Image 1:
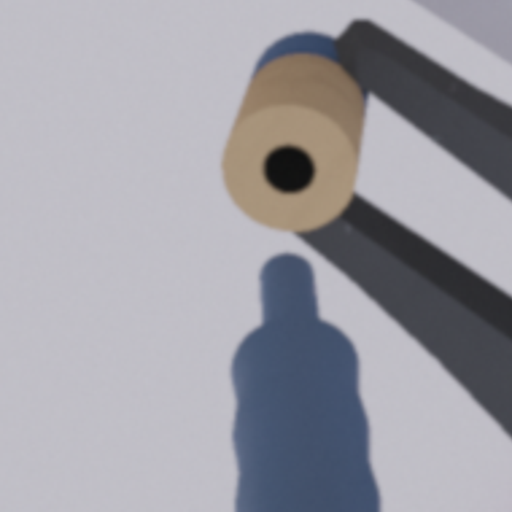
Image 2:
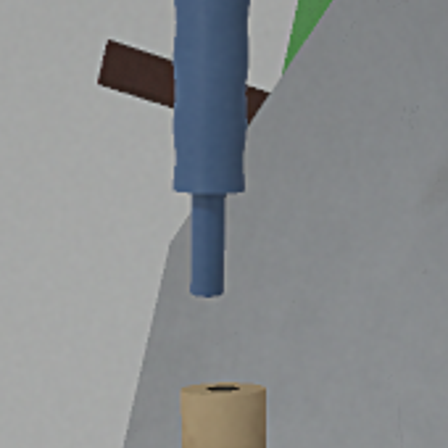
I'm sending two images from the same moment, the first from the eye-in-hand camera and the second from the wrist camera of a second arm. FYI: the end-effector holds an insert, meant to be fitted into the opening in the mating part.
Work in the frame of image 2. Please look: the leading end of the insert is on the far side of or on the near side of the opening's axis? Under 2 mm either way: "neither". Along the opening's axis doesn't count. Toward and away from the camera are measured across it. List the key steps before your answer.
Image 2: leading end at [206, 293], opening at [222, 388]
Image 1: leading end at [286, 275], opening at [289, 169]
Let g be the gap along the axis, d the offset away from image 2's camera, and s the offset to the right in image 2
s ≈ -2.0 mm
In image 2 it looks 13.1 mm out along the axis: 0.99 g + 0.15 d = 13.1
In image 1 it looks 2.0 mm across the axis (right is positive): -0.87 d + 0.49 s = 2.0
Solving: g = 13.8 mm, d = -3.4 mm
=> near side
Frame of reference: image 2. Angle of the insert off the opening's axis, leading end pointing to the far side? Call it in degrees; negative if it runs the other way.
+9
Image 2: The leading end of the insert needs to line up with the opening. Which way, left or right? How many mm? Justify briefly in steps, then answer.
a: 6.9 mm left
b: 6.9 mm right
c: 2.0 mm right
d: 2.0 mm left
Leading end at [206, 293], opening at [222, 388]
Gap along the axis ≈ 13.8 mm
Pushed straight in, it lands at [208, 392]
Its miss has a component of 14.2 px left
Scale that way ≈ 6.97 px/mm
Offset = 14.2 / 6.97 = 2.0 mm
=> c
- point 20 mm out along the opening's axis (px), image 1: [264, 265]
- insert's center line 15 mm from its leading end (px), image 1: [296, 378]
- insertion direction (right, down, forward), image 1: [0.08, -0.40, 0.91]
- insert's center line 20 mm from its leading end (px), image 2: [209, 141]
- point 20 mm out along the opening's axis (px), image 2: [220, 247]
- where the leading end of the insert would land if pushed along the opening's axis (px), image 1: [301, 208]
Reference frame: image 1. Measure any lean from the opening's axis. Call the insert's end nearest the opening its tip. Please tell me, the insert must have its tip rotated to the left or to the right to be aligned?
To the right.
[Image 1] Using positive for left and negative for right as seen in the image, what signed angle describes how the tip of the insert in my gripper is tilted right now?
9°
